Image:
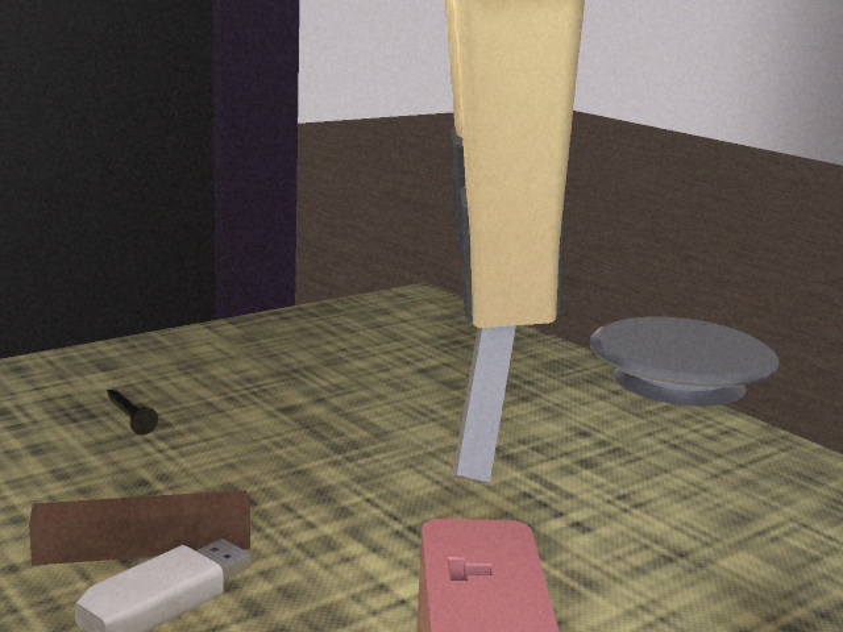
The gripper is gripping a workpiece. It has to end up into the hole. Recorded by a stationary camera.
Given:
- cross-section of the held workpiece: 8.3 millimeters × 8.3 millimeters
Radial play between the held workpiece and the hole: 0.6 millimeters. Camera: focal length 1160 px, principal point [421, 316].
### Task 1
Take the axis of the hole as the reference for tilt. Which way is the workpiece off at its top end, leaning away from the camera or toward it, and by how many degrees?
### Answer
Away from the camera, 32°
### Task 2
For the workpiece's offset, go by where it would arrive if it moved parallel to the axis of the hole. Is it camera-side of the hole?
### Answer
No.
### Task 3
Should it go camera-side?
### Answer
Yes.
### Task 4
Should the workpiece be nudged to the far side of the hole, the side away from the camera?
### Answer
No
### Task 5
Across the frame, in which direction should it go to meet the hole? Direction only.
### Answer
right
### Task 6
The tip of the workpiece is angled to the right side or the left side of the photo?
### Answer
It is angled to the left side.
